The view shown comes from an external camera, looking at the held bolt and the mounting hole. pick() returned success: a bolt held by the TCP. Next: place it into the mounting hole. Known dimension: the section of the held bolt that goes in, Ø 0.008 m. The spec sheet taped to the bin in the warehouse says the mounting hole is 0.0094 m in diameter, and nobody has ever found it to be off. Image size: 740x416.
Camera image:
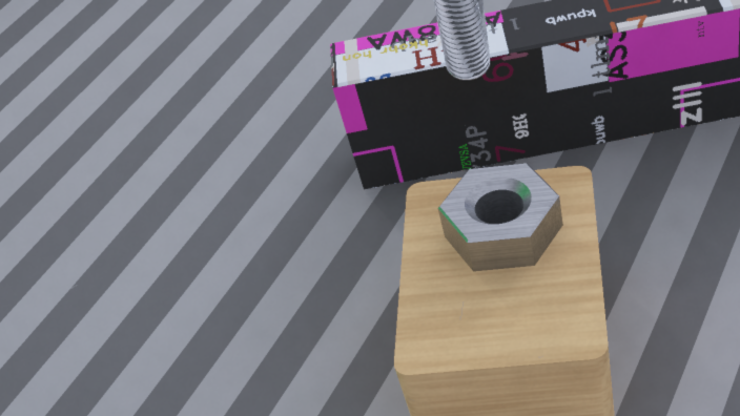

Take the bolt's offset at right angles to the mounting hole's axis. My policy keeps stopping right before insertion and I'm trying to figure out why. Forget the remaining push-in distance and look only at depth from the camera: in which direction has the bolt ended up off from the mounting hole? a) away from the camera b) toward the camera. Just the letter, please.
a
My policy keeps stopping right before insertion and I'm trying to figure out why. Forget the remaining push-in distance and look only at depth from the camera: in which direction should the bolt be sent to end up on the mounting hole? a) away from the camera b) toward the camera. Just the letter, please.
b
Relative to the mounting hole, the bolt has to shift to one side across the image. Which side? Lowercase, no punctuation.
right
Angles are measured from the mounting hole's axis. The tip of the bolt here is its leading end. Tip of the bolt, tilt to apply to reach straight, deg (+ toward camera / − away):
16°
